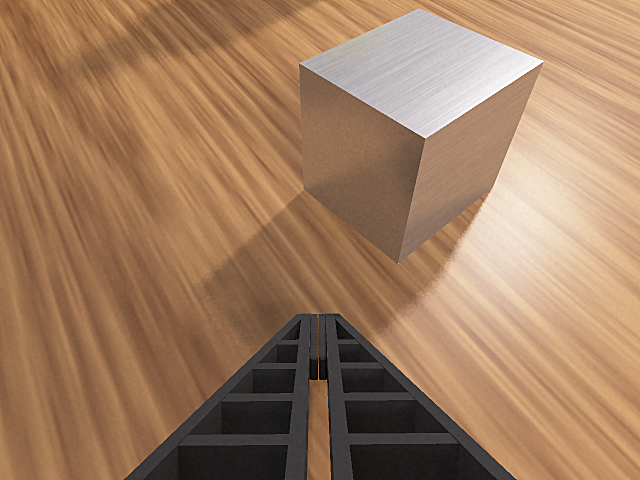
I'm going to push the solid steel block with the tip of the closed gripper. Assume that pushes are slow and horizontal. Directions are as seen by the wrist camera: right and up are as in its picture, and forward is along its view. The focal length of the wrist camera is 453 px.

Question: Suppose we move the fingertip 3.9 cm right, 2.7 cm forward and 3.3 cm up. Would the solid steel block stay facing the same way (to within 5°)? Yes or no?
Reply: No
